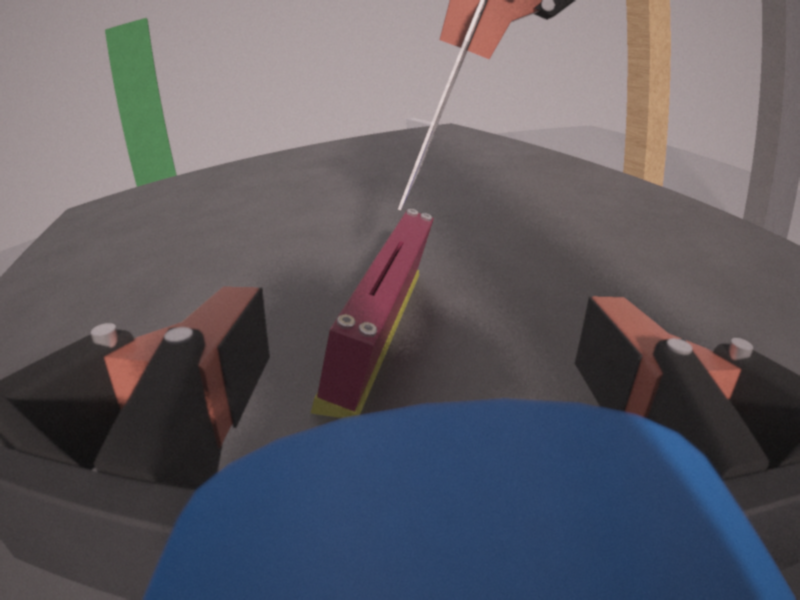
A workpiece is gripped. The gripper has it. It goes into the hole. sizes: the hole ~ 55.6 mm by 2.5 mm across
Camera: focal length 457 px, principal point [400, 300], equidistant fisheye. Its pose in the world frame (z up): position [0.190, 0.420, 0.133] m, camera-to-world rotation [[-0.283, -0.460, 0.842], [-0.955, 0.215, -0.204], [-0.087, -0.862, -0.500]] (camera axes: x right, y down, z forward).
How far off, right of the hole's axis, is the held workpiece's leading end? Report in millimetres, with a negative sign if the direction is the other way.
0.0

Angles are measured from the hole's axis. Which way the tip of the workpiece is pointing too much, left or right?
It points too much to the left.

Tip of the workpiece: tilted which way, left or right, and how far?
5° to the left

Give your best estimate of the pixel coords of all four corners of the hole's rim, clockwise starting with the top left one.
[399, 240], [404, 242], [374, 296], [368, 294]

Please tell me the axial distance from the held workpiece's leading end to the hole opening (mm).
38.8 mm

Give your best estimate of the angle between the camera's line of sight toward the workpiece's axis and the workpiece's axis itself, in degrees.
71°

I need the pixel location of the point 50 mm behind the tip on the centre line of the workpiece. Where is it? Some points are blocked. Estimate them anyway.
[453, 78]

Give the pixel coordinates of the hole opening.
[388, 265]

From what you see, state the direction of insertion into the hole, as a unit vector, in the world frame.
[0.17, 0.29, -0.94]

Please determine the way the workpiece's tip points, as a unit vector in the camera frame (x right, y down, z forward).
[-0.33, 0.77, 0.54]

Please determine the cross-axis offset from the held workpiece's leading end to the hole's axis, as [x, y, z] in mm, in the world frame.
[-0.3, 0.2, 0.0]

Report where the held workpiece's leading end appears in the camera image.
[409, 188]

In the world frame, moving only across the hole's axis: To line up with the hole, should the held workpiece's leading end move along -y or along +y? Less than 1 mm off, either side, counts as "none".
none

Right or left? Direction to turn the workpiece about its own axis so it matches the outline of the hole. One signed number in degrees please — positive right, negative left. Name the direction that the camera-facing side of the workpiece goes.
-4

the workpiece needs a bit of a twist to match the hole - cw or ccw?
cw

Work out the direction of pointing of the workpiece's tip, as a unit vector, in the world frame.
[0.19, 0.37, -0.91]

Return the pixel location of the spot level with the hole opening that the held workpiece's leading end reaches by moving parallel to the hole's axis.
[388, 264]

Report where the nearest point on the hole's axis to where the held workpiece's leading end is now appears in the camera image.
[409, 188]
